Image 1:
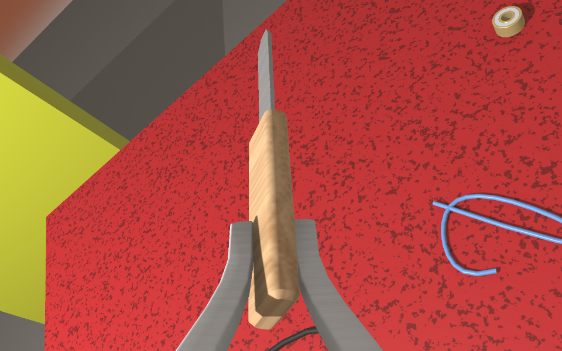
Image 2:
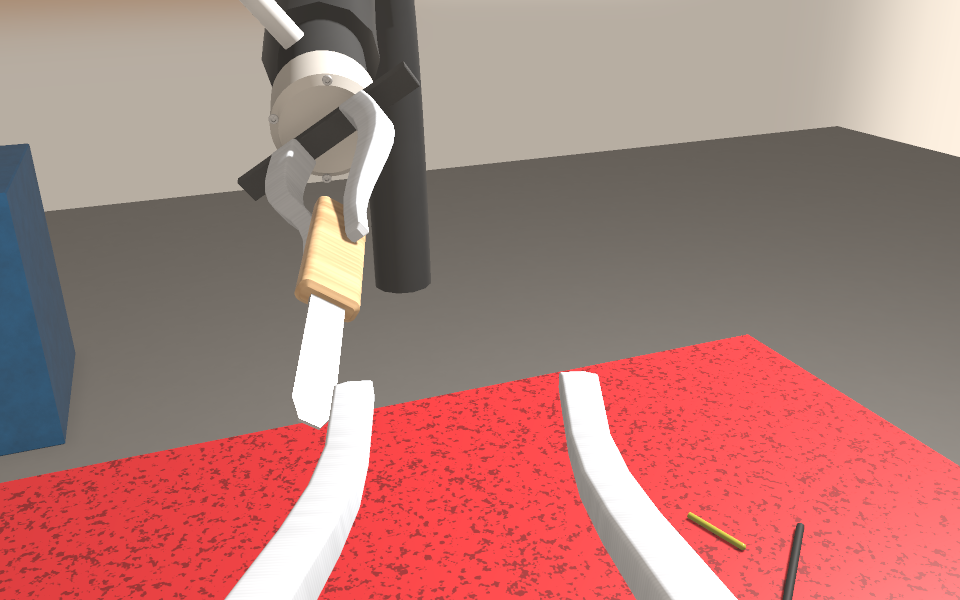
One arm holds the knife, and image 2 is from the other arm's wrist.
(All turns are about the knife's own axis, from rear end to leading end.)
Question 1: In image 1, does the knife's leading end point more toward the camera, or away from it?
away

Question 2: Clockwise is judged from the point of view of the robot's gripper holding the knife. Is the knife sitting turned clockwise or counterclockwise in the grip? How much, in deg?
clockwise, 24.2°

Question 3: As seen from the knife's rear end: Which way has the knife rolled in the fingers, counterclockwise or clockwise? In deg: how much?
clockwise, 24.2°
